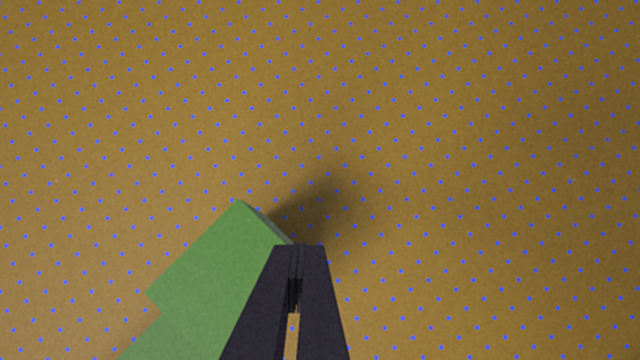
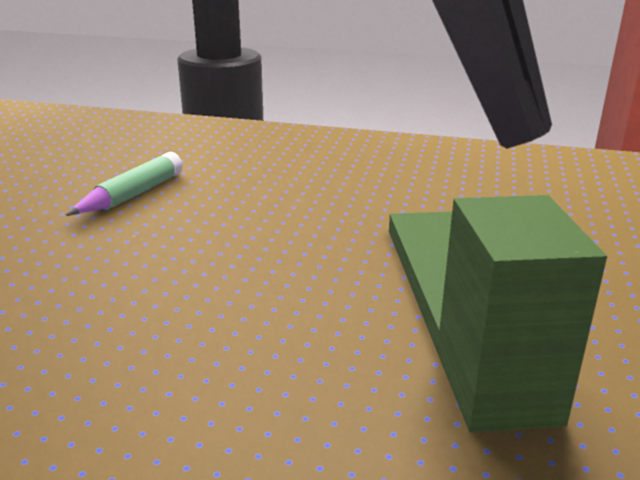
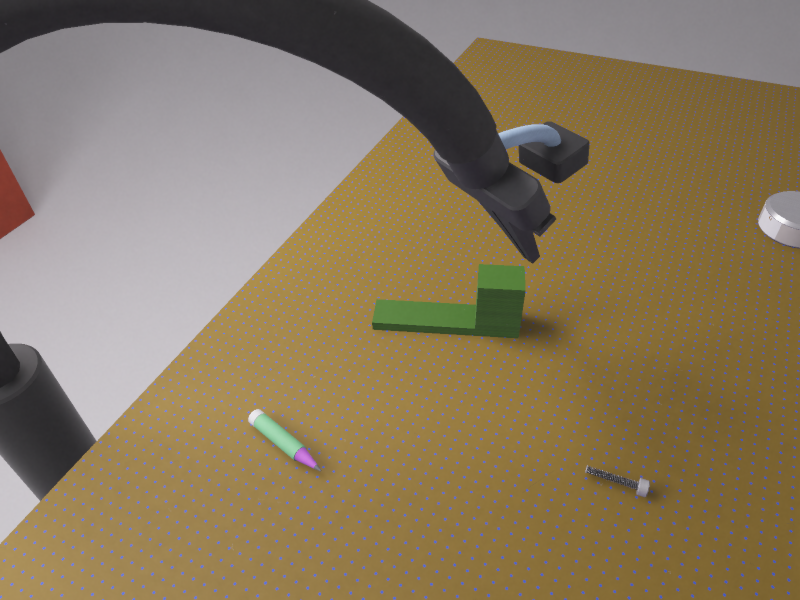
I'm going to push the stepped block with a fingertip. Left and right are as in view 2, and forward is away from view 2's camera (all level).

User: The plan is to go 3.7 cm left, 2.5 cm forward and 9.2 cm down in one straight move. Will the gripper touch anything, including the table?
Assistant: No.
